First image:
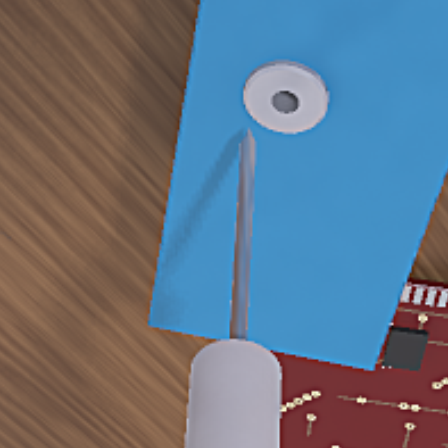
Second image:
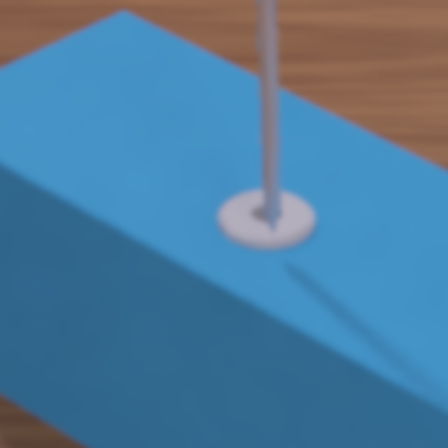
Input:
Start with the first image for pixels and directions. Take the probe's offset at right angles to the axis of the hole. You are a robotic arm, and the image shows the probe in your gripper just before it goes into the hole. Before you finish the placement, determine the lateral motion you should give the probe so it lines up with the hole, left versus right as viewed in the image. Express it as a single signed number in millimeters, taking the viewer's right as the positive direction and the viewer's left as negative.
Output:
+3.6 mm
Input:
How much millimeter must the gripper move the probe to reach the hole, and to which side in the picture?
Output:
3.6 mm to the right
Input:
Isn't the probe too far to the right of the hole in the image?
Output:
No
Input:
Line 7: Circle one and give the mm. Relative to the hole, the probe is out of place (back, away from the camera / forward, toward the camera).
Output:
Back, away from the camera, 3.9 mm
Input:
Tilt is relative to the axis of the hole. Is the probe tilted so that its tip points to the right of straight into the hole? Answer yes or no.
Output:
no
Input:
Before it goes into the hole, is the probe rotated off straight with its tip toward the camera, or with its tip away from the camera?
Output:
It's rotated with its tip away from the camera.
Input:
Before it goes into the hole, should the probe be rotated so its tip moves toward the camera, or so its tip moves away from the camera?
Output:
It should be rotated so its tip moves toward the camera.
